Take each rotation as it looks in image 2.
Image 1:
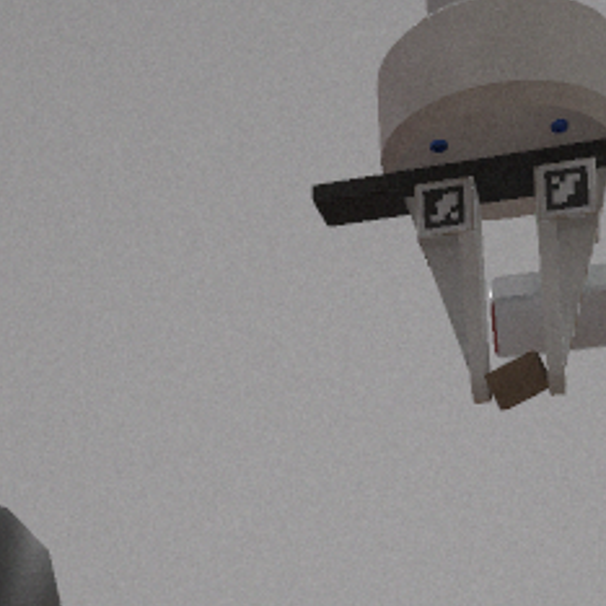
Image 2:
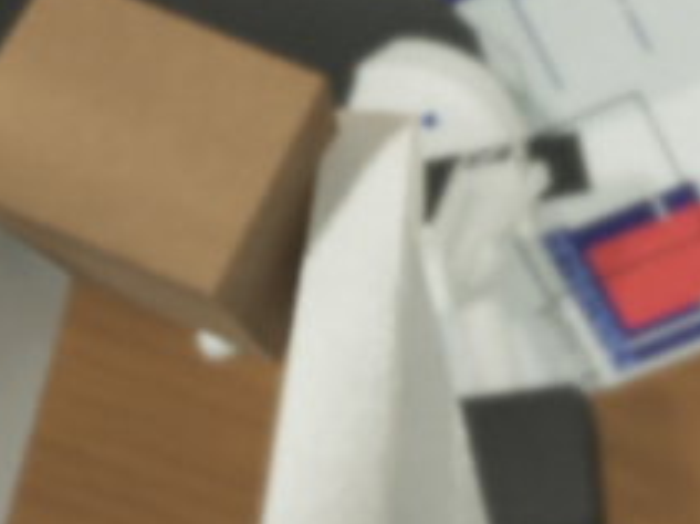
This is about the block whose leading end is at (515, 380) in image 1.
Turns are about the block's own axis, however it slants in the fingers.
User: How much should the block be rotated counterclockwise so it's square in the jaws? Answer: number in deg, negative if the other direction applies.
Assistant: 21
